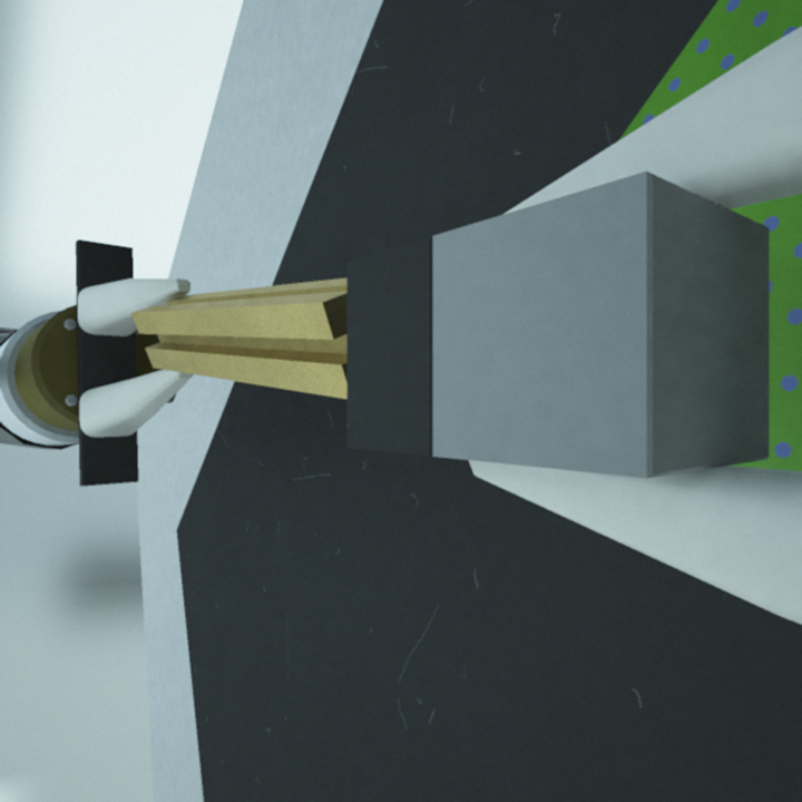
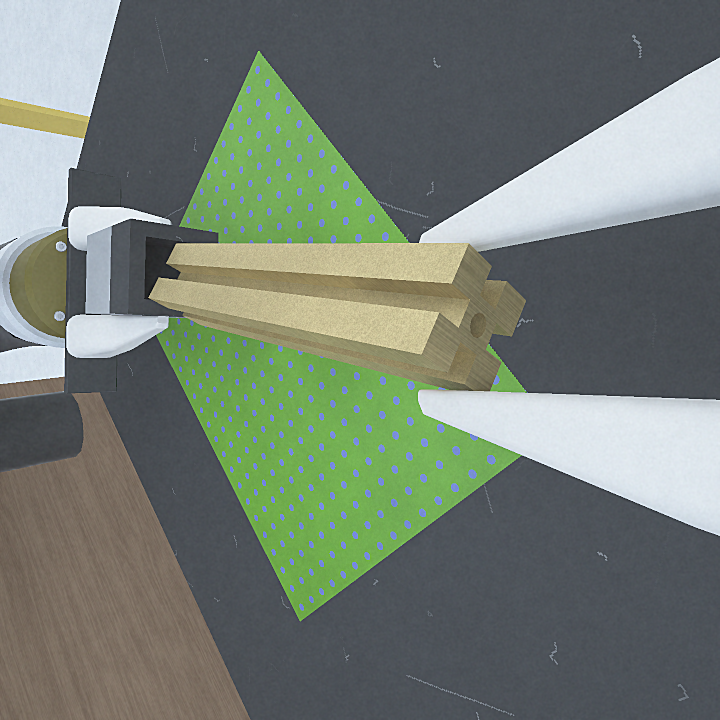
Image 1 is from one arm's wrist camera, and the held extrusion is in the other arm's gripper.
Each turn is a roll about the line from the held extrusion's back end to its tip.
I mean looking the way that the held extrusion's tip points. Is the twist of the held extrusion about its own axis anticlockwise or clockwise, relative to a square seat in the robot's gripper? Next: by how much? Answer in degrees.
23.5 degrees clockwise
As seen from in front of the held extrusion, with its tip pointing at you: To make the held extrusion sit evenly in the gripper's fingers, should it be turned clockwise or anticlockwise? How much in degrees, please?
23.5 degrees clockwise
